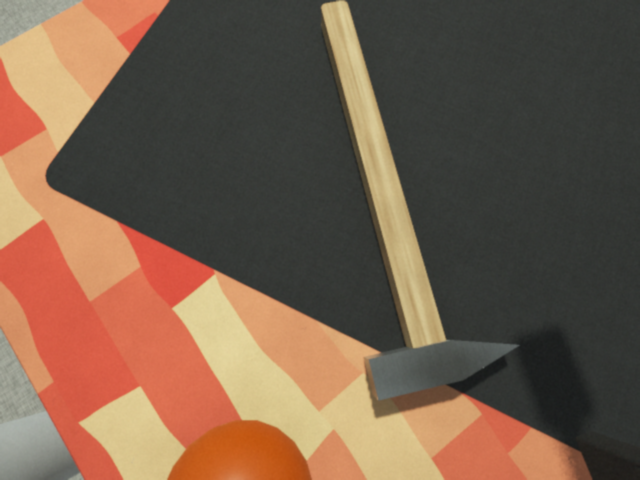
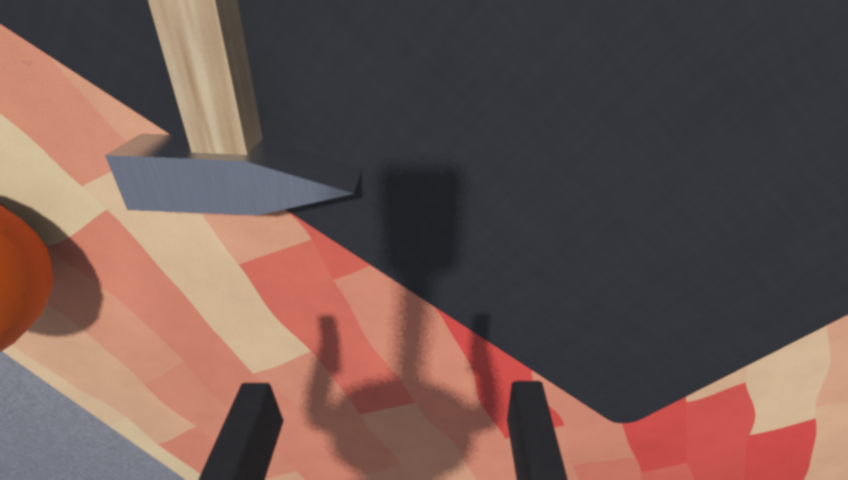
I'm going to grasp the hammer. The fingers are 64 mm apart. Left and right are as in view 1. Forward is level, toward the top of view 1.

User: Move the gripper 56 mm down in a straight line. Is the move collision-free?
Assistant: Yes.
